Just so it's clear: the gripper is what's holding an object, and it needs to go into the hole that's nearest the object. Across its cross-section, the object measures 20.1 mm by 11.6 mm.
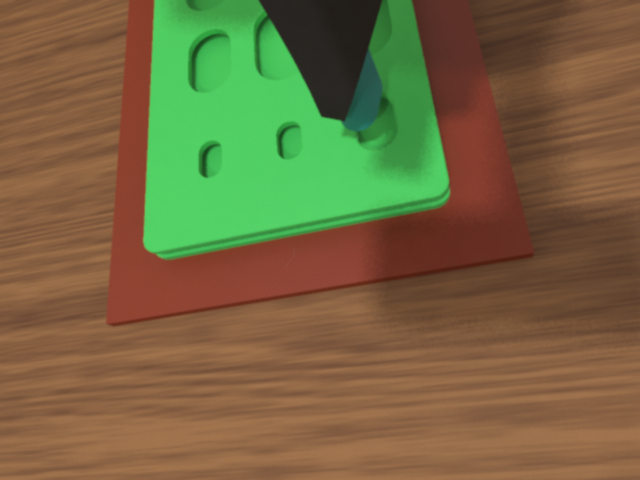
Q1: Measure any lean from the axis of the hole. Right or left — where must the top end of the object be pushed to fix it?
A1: It must be pushed to the right.

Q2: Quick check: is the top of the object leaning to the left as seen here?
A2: Yes.

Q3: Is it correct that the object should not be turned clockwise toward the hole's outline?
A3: Yes

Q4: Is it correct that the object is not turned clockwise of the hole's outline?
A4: No

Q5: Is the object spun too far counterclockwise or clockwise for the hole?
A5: Clockwise

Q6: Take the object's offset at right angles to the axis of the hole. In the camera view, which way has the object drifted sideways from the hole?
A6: To the left
